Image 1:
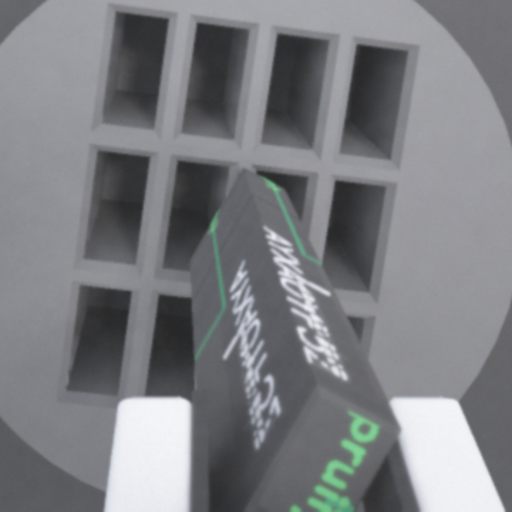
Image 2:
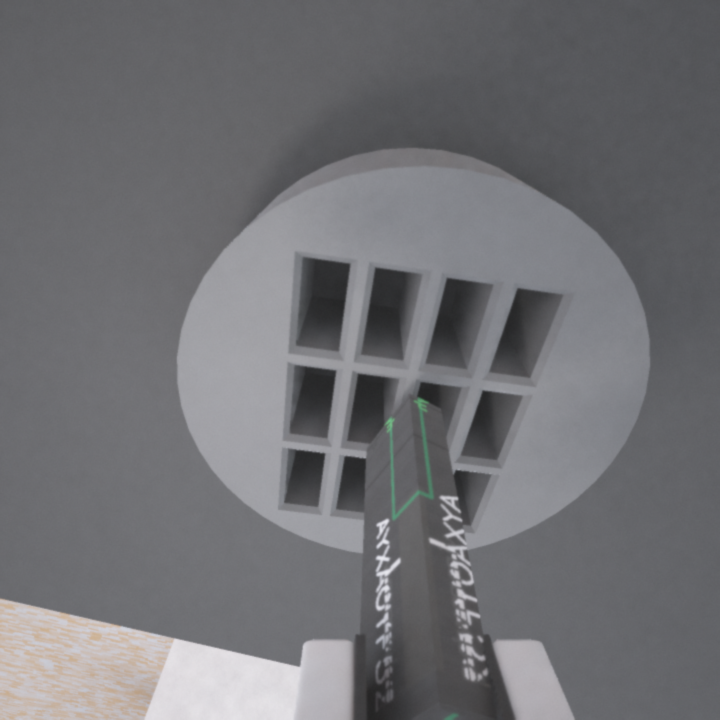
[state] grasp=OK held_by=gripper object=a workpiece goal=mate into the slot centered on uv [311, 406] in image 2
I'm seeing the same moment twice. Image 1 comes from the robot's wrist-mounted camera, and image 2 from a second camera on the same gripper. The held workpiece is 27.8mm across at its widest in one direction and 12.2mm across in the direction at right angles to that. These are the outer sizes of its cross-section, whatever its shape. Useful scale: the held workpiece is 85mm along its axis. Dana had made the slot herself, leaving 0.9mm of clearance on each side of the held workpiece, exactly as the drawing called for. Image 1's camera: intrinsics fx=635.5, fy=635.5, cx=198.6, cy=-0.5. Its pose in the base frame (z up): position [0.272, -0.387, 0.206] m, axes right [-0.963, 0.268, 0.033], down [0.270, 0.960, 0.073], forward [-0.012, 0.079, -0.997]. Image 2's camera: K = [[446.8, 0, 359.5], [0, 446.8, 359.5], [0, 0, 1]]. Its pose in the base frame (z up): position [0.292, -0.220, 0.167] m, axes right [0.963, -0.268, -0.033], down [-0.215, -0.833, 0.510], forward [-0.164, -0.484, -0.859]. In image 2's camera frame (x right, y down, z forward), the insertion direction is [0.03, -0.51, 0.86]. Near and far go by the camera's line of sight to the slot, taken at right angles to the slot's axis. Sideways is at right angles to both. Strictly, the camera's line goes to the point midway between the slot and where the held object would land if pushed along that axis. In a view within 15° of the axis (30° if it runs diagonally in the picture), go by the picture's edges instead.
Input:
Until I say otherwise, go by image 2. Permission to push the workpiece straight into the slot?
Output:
Not yet. Twist the workpiece 21° counterclockwise, as seen from its back end. Shift the workpiece 31 mm left and 4 mm toward the camera. Then slide it straight in.
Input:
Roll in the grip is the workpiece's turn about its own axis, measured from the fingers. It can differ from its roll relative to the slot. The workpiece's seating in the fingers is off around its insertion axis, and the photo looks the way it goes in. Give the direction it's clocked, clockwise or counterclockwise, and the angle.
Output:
clockwise, 29°
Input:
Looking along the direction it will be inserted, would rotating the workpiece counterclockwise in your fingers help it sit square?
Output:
Yes
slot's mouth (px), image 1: (354, 240)
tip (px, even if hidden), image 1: (237, 224)
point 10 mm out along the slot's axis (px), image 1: (365, 258)
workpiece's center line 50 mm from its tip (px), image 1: (264, 338)
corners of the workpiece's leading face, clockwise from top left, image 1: (244, 169), (280, 189), (230, 278), (193, 258)
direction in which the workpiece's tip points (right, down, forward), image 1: [-0.04, -0.05, 1.00]
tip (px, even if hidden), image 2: (402, 428)
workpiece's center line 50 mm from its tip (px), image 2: (411, 561)
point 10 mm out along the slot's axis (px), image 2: (307, 425)
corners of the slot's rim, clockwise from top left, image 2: (293, 367), (336, 373), (327, 442), (288, 437)
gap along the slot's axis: 3 mm
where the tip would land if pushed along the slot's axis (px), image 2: (401, 422)
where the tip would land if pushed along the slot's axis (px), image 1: (236, 219)
